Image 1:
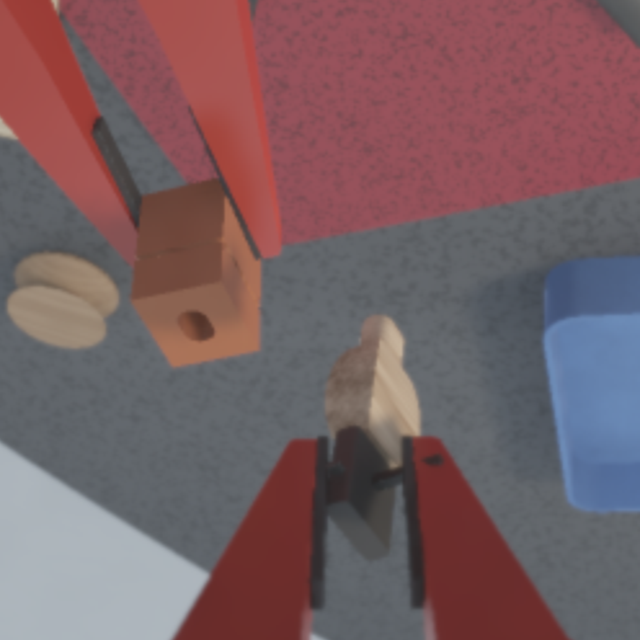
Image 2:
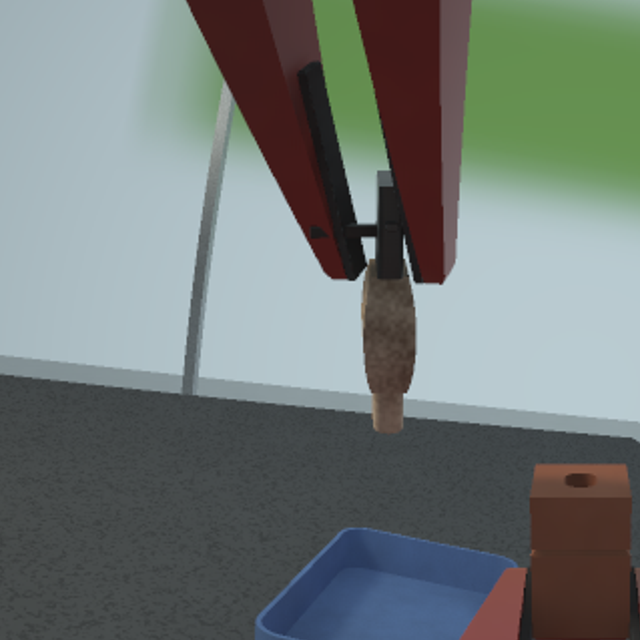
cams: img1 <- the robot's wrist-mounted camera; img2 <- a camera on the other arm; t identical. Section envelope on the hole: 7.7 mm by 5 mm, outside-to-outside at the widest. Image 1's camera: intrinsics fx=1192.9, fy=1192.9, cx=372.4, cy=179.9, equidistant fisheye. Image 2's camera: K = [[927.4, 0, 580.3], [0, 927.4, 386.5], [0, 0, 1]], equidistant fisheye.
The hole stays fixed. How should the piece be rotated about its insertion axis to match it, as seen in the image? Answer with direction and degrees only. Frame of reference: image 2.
clockwise 14 degrees

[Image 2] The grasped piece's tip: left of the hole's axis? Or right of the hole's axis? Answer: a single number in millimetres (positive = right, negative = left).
-29.6

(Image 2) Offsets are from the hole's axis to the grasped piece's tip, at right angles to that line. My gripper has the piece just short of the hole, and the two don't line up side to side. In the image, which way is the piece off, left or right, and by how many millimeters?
Left, 29.6 mm

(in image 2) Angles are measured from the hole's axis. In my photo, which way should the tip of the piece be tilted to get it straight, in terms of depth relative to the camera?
Toward the camera

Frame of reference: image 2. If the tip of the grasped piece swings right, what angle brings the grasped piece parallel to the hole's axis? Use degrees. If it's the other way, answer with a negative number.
+3

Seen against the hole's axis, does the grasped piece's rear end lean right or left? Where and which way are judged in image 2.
Right

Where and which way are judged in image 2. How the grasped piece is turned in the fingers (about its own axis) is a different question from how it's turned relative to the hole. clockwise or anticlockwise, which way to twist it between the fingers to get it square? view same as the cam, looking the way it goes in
clockwise
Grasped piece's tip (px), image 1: (383, 332)
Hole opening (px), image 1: (196, 326)
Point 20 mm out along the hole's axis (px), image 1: (190, 432)
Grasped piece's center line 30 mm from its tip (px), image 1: (363, 483)
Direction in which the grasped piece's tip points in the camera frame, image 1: [0.09, -0.54, 0.84]
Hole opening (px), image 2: (580, 480)
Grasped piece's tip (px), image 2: (387, 423)
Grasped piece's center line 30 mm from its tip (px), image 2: (389, 234)
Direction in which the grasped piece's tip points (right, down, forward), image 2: [-0.08, 0.91, 0.41]
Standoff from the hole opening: 9.0 mm
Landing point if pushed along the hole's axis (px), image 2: (390, 479)
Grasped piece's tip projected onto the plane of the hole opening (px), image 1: (379, 285)

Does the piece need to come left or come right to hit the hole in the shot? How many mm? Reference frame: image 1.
Left, 28.1 mm

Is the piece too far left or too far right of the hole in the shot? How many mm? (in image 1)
Right, 28.1 mm
